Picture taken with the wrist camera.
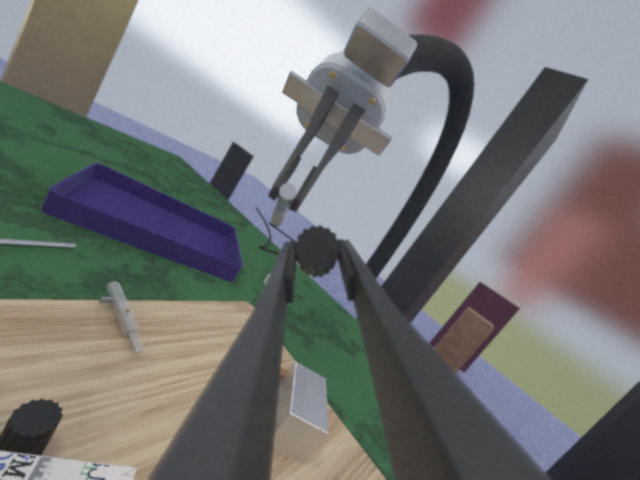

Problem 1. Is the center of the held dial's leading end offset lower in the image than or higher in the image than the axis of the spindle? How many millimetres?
Lower, 31.5 mm
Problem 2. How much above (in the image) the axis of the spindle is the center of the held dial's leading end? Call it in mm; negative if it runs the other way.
-31.5
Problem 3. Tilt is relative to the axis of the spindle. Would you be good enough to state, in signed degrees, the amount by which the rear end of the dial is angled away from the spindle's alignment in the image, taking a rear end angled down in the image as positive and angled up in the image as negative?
-12°
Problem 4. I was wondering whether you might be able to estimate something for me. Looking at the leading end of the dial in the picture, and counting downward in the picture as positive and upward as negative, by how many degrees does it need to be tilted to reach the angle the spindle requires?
-12°
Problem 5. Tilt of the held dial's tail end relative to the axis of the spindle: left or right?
Left
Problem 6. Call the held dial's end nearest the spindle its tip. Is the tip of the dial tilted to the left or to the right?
The tip is tilted to the right.
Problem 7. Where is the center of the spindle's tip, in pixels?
(288, 191)
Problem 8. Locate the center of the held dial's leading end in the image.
(316, 258)
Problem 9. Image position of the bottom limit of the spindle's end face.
(288, 199)
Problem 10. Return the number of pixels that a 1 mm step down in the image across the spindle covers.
2.1
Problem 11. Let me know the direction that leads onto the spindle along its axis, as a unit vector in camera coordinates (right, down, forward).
[-0.20, 0.07, 0.98]
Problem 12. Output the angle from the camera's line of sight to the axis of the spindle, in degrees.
14 degrees
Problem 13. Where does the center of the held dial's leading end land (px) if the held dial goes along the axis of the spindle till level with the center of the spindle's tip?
(314, 258)
